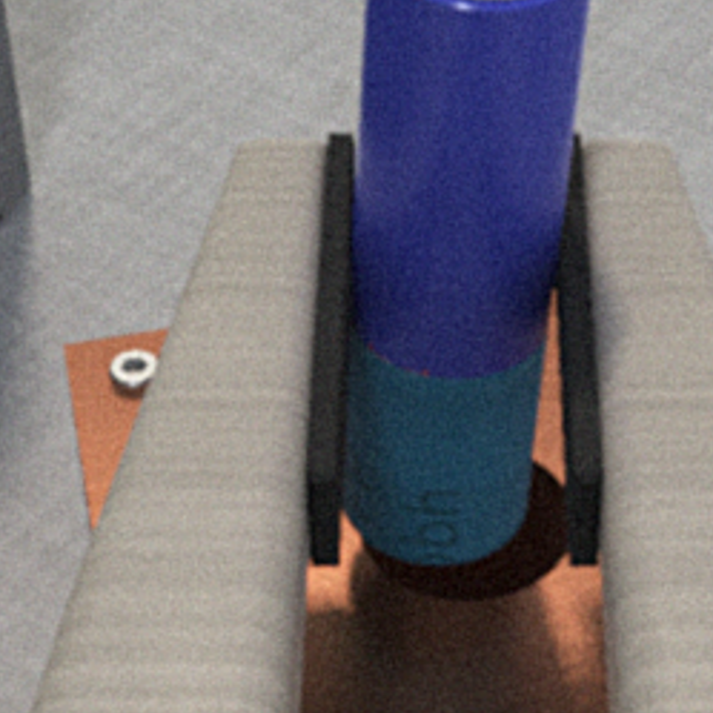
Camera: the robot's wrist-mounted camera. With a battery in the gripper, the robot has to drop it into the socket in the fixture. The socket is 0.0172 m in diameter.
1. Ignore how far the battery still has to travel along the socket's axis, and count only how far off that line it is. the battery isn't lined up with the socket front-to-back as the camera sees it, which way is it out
forward, toward the camera

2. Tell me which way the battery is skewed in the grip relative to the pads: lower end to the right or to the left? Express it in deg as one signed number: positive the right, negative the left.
-4

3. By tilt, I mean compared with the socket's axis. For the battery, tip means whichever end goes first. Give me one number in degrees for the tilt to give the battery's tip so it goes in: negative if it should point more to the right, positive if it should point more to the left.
-4°

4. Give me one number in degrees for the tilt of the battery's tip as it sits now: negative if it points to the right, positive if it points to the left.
+4°

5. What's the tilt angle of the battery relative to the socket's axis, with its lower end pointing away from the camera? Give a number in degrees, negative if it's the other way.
0

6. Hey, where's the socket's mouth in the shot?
(466, 518)

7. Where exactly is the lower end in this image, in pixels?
(432, 498)

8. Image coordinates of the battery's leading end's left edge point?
(339, 494)

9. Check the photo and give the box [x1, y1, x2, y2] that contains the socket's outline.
[358, 442, 574, 601]

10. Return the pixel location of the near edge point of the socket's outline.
(467, 601)

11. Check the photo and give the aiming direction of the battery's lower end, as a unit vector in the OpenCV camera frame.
[-0.07, 0.77, 0.64]

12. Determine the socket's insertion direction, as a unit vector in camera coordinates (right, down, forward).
[0.00, 0.77, 0.64]

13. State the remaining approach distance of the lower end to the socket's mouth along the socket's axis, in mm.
5 mm

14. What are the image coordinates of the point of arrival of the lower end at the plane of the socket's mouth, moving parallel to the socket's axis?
(433, 546)

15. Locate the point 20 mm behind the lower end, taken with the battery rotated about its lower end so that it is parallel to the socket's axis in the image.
(431, 300)

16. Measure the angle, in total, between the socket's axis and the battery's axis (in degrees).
4
